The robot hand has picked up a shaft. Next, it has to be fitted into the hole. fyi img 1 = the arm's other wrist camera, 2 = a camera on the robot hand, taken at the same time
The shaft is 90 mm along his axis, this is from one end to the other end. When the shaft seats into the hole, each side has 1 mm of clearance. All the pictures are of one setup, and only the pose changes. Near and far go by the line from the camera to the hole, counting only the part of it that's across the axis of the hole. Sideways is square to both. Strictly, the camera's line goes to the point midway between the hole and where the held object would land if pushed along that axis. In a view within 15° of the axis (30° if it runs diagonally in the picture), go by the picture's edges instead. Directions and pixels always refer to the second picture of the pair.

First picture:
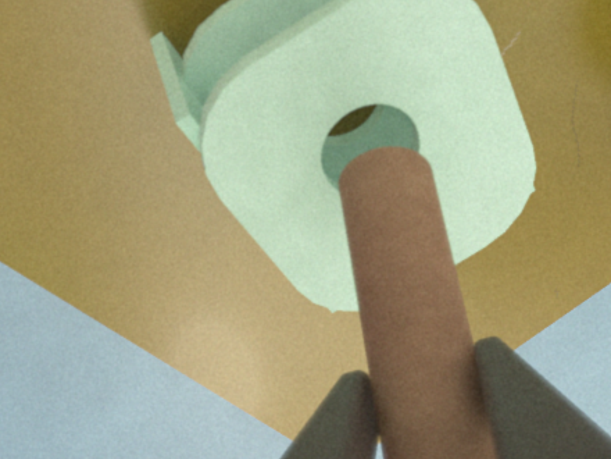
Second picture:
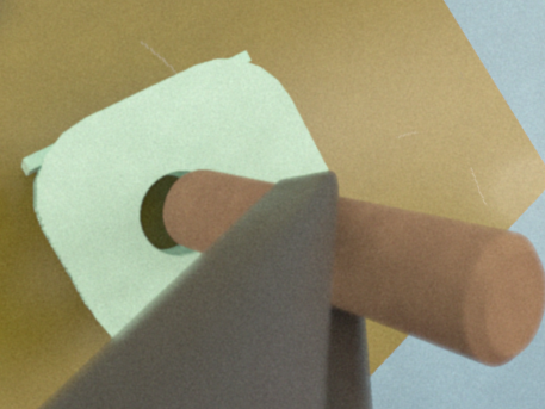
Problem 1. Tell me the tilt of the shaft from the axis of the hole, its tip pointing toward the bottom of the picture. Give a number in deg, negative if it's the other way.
-8.1

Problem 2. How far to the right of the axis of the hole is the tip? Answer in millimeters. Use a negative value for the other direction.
1.9
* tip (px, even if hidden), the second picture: [196, 207]
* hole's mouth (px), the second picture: [183, 212]
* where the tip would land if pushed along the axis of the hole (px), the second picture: [191, 207]

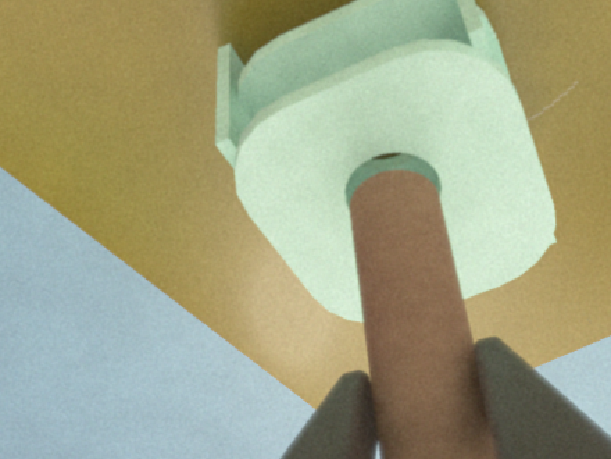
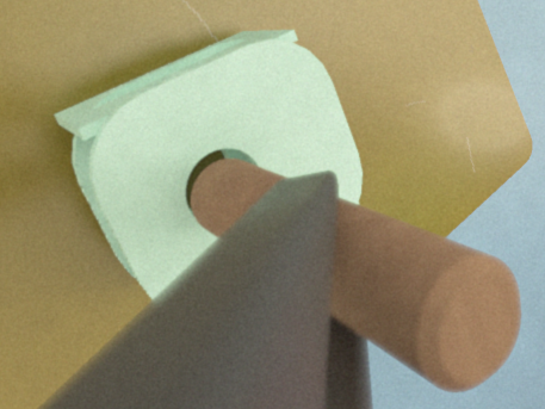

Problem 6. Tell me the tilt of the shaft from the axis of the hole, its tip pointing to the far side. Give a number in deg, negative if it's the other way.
0.0

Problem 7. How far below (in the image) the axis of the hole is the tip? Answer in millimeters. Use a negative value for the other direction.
1.4
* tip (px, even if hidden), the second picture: [225, 194]
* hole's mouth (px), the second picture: [225, 188]
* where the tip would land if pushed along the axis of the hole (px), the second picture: [218, 191]

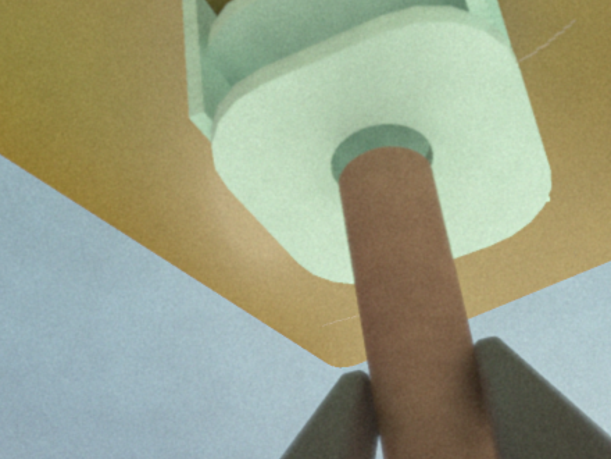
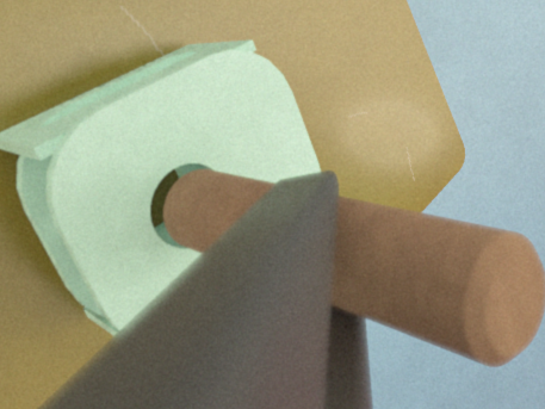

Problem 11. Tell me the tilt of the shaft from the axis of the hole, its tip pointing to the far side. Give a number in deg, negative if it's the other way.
0.0

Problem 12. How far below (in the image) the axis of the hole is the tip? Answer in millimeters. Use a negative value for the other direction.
0.0
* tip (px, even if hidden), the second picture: [196, 207]
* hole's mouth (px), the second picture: [190, 205]
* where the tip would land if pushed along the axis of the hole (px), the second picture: [190, 205]

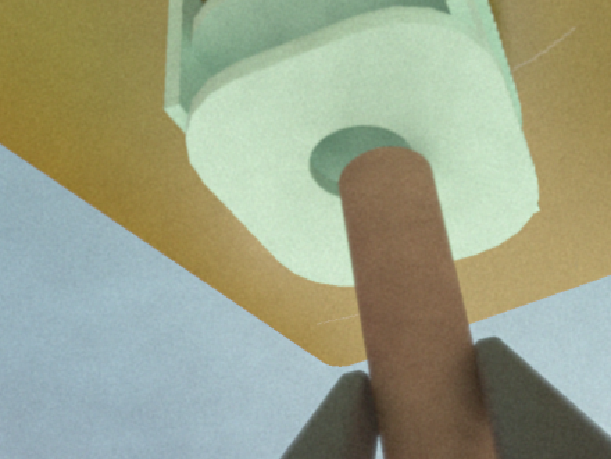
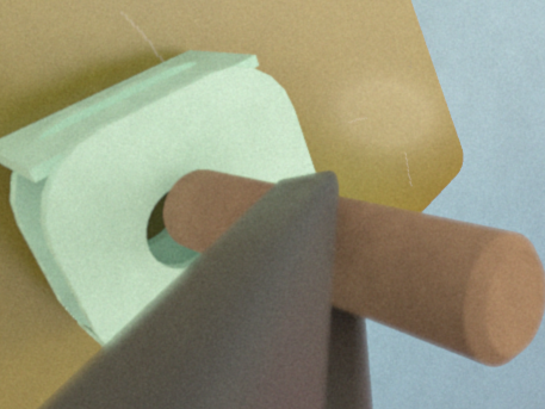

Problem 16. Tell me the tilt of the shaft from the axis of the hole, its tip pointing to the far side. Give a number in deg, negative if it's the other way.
2.1

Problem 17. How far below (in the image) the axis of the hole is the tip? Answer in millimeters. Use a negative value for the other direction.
-4.8
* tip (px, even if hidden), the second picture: [196, 207]
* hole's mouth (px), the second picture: [187, 225]
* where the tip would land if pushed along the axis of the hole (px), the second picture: [194, 206]
